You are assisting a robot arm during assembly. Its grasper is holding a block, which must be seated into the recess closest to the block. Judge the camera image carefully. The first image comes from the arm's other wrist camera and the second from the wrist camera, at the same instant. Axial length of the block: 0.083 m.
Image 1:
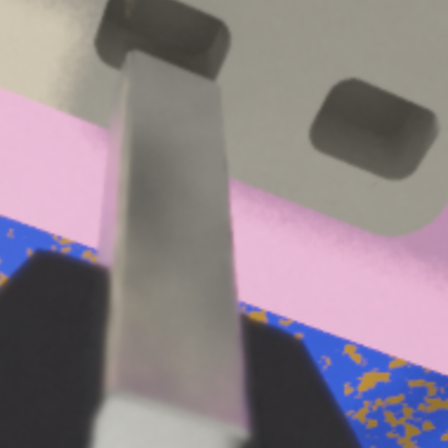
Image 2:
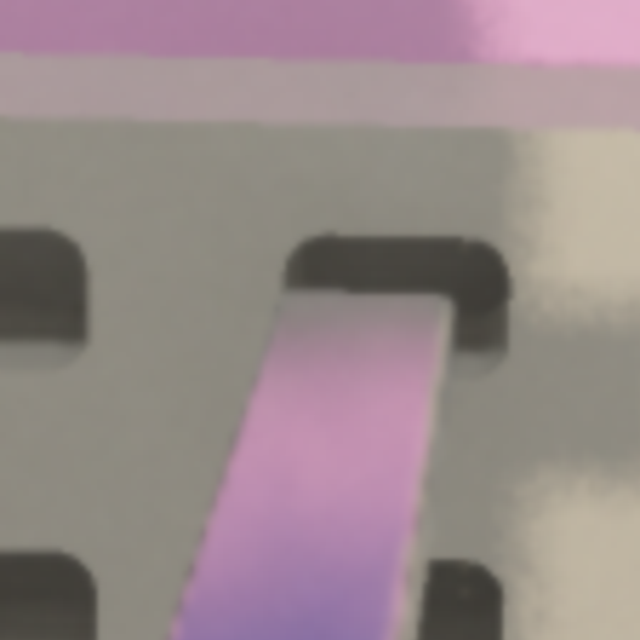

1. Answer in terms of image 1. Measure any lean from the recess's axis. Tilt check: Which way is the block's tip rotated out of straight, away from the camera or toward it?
The tip is rotated 2° away from the camera.

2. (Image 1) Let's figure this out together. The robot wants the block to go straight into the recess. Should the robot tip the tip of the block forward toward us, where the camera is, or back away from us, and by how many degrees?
Forward toward us, 2 degrees.

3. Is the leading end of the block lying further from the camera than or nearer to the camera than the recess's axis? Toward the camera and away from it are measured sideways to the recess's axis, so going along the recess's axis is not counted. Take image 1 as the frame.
Further

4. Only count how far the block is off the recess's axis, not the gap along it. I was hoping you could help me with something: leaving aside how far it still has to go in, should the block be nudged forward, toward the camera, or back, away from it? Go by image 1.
forward

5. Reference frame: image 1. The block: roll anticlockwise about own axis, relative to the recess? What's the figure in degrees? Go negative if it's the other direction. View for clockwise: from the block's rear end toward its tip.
0

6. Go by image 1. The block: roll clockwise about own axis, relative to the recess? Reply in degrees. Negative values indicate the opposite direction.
0

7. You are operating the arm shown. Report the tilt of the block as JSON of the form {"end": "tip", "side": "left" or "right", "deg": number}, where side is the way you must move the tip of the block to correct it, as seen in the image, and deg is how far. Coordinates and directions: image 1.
{"end": "tip", "side": "right", "deg": 2}

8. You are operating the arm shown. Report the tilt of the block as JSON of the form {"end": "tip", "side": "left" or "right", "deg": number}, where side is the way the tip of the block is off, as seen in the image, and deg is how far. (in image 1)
{"end": "tip", "side": "left", "deg": 2}

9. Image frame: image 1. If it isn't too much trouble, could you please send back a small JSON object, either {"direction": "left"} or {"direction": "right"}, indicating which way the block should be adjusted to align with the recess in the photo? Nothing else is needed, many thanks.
{"direction": "left"}

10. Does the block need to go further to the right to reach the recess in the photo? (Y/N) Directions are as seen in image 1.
N
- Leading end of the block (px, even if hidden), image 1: [166, 91]
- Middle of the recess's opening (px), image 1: [162, 42]
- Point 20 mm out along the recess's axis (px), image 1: [158, 98]
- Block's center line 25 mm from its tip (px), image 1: [166, 167]
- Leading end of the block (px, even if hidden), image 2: [366, 336]
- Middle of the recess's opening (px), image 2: [396, 308]
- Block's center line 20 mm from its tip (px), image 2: [342, 437]
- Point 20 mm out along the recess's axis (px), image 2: [381, 393]
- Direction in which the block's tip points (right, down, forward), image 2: [0.02, -0.29, 0.96]
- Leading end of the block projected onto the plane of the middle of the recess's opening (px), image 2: [376, 288]
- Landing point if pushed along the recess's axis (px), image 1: [169, 58]
